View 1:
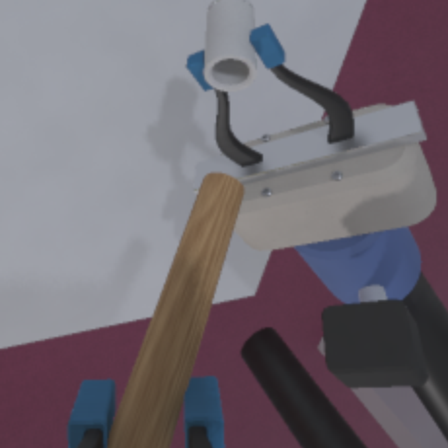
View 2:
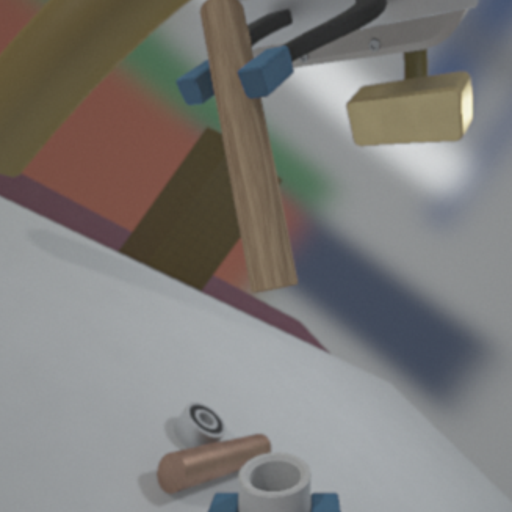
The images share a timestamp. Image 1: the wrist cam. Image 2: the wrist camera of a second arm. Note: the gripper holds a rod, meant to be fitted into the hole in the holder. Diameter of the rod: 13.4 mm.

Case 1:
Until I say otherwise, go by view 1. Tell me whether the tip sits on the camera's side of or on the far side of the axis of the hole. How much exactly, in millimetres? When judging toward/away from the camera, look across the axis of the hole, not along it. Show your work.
View 1: tip at [223, 185], hole at [230, 74]
View 2: tip at [274, 288], hole at [275, 471]
Let g be the gap along the axis, d the offset away from view 1's camera, and s the offset to the right in view 1
s ≈ -2.1 mm
In view 1 it looks 34.6 mm out along the axis: 0.72 g + 0.7 d + 0.01 s = 34.6
In view 2 it looks 46.1 mm out along the axis: 0.84 g - 0.45 d - 0.29 s = 46.1
Solving: g = 52.0 mm, d = -4.0 mm
Final answer: Camera's side, 4.0 mm
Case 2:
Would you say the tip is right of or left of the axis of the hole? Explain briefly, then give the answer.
Tip at [223, 185], hole at [230, 74]
Gap along the axis ≈ 52.0 mm
Pushed straight in, it lands at [225, 67]
Its miss has a component of 5.4 px left
Scale that way ≈ 2.62 px/mm
Offset = 5.4 / 2.62 = 2.1 mm
Final answer: Left
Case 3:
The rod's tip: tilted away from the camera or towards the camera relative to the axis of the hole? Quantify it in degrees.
Away, 4°
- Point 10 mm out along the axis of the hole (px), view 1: [230, 93]
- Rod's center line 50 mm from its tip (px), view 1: [169, 349]
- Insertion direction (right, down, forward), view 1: [0.08, -0.77, 0.64]
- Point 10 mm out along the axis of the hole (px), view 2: [274, 438]
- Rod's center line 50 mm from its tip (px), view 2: [243, 122]
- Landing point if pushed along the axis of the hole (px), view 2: [276, 463]
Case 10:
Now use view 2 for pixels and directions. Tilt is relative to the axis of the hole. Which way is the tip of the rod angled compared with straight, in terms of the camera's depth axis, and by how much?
Toward the camera, 11°
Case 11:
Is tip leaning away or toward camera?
toward
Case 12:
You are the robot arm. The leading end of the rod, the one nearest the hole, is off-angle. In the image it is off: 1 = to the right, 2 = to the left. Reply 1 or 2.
1
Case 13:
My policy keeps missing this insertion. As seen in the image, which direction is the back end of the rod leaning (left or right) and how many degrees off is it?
Left, 10 degrees
